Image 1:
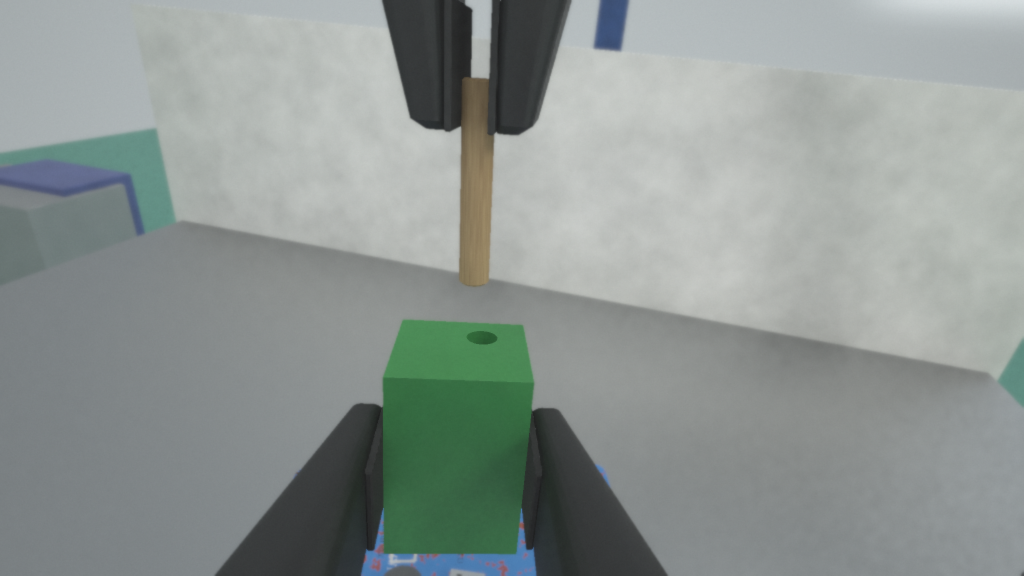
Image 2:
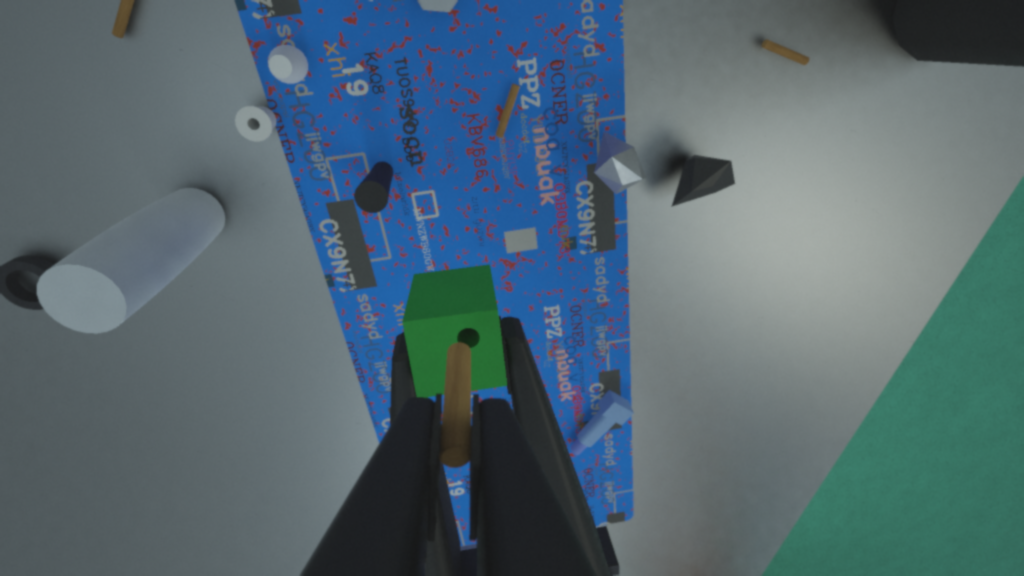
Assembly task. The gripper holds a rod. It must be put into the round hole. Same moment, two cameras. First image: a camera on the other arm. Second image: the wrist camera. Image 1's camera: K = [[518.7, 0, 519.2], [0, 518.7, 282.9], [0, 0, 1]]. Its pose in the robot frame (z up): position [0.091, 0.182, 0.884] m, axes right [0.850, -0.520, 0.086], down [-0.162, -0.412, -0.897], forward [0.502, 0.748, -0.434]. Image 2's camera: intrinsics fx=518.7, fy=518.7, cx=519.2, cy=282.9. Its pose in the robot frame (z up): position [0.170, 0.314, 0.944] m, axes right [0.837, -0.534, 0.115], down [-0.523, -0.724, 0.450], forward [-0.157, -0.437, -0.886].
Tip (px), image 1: x=473, y=281
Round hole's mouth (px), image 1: x=482, y=337
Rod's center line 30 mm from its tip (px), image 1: x=478, y=108
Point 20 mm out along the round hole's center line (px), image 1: x=488, y=232
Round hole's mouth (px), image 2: x=468, y=338
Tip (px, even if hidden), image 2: x=459, y=351
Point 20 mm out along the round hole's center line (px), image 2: x=469, y=379
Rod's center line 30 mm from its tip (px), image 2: x=455, y=439
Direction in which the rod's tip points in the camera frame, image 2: [-0.09, -0.41, 0.91]
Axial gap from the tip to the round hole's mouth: 10.2 mm
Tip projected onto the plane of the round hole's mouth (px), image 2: x=459, y=332
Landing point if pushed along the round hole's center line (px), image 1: x=470, y=332

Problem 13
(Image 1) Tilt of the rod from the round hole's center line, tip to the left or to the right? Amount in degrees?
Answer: Right, 2 degrees

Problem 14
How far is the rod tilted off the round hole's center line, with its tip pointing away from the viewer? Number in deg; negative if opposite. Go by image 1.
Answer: 3

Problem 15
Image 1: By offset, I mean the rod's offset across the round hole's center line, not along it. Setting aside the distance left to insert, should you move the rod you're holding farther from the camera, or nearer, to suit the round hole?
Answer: Nearer

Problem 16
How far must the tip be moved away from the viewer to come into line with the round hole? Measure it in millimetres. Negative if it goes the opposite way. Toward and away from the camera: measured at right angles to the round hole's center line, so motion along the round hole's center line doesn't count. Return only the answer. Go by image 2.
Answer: 1.6

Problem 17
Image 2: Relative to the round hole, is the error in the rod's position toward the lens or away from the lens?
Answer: Toward the lens
